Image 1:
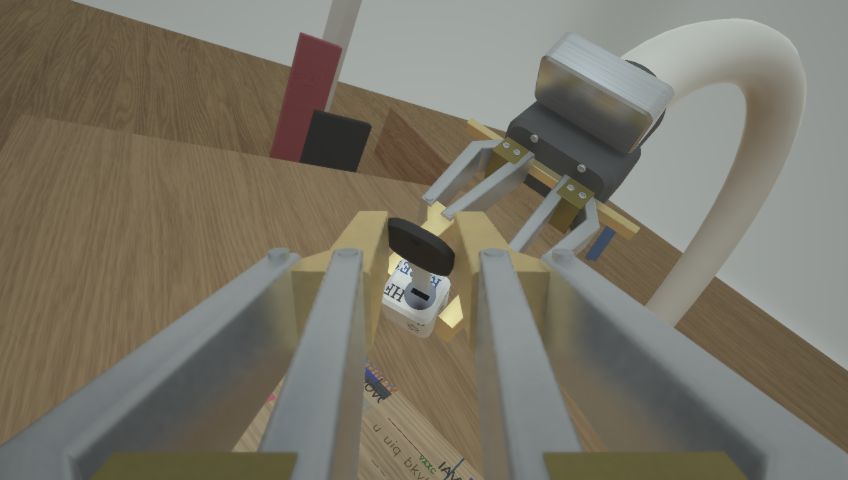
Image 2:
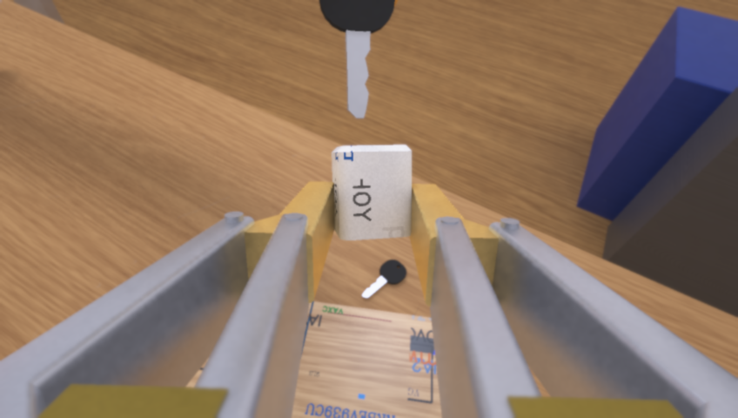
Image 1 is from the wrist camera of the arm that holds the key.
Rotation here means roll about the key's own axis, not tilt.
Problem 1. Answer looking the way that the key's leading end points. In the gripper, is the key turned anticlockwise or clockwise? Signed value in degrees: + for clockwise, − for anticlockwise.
29.5
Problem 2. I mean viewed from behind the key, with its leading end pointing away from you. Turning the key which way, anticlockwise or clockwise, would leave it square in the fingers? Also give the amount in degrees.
Anticlockwise, 29.5°
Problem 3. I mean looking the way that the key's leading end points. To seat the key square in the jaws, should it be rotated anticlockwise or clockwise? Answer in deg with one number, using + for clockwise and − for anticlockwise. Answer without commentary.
-29.5
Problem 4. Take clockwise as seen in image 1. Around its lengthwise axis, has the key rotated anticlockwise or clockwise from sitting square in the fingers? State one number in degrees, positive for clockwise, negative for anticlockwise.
29.5
